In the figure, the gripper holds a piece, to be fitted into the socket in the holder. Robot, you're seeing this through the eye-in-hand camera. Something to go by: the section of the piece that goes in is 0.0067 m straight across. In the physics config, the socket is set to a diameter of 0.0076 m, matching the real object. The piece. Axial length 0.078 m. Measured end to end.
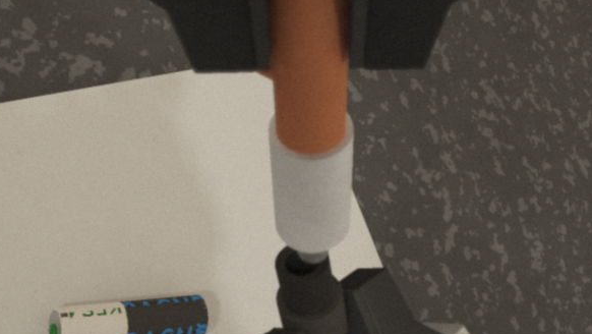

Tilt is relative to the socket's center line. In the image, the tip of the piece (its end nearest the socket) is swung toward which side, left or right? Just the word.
left
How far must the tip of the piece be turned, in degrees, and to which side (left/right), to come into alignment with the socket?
5 degrees, right
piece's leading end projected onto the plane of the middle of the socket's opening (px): (315, 260)
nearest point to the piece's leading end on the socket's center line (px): (299, 251)
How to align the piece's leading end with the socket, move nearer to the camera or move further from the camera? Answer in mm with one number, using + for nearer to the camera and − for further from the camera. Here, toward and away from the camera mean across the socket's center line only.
-0.6
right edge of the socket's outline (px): (319, 257)
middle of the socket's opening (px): (301, 260)
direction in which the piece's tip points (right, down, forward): [0.00, 0.70, 0.72]
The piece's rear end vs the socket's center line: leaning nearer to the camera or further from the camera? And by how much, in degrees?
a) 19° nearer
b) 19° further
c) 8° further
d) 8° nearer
d
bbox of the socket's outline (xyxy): [284, 247, 319, 274]
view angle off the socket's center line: 42°
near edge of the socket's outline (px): (304, 274)
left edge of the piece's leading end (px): (297, 252)
